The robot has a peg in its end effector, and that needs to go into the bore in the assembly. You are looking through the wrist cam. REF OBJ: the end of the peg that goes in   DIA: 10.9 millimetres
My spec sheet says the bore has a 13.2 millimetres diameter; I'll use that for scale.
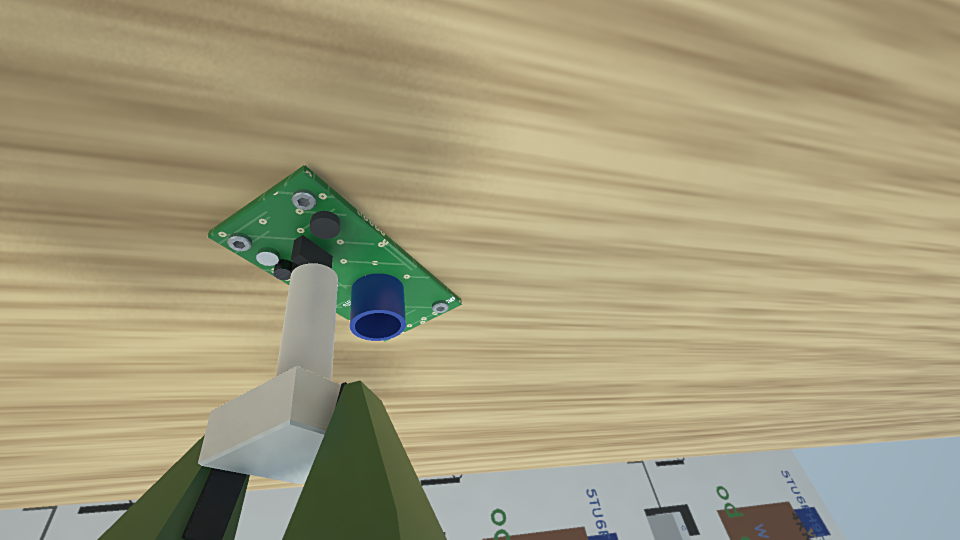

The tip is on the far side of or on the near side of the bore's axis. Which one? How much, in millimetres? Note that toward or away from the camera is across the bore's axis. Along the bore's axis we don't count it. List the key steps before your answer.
Tip at [314, 276], bore at [378, 326]
Gap along the axis ≈ 0.2 mm
Pushed straight in, it lands at [314, 276]
Its miss has a component of 48.1 px to the near side
Scale that way ≈ 2.24 px/mm
Offset = 48.1 / 2.24 = 21.5 mm
Final answer: Near side, 21.5 mm
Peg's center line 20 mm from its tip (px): [307, 347]
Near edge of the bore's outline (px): [379, 312]
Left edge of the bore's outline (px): [354, 325]
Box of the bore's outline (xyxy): [354, 313, 400, 338]
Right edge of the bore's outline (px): [400, 326]
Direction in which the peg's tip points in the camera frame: [-0.16, -0.74, 0.65]
